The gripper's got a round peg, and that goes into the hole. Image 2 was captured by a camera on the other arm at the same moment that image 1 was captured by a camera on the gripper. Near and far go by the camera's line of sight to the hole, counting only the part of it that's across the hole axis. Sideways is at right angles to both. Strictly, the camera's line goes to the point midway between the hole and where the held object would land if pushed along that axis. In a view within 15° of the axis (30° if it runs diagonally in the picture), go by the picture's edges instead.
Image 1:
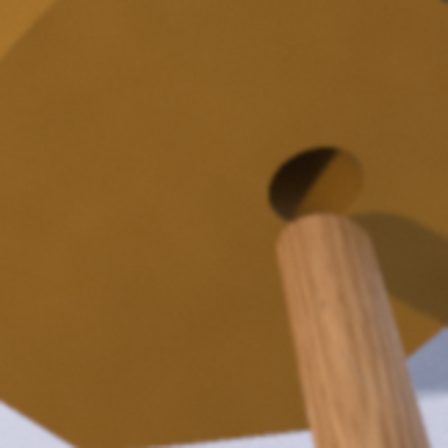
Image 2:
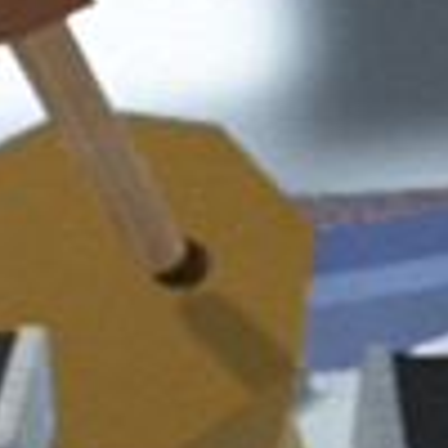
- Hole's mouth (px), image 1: [315, 186]
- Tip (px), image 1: [323, 249]
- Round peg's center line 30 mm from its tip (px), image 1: [362, 409]
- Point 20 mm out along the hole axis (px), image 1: [418, 283]
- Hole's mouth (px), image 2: [179, 263]
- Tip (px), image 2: [159, 251]
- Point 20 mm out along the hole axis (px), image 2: [180, 193]
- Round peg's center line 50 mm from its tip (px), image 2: [26, 12]
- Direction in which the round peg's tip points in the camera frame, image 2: [0.23, 0.62, 0.75]
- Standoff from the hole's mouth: 8 mm
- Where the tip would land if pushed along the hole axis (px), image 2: [159, 276]
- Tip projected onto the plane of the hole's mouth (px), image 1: [288, 213]

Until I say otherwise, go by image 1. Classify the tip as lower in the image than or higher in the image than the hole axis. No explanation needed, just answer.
Lower

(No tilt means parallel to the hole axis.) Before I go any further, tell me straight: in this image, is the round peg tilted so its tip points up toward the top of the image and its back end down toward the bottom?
Yes

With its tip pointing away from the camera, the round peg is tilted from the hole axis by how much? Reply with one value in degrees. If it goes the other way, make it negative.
+15

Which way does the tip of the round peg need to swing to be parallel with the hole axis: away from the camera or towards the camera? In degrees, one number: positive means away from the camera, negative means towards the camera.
-15

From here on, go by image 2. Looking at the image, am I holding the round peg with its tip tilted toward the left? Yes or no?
No

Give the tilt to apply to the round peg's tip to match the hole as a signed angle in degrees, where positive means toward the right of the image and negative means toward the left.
-20°

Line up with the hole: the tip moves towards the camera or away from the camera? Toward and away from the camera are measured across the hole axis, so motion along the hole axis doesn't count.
Away

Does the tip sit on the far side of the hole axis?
No
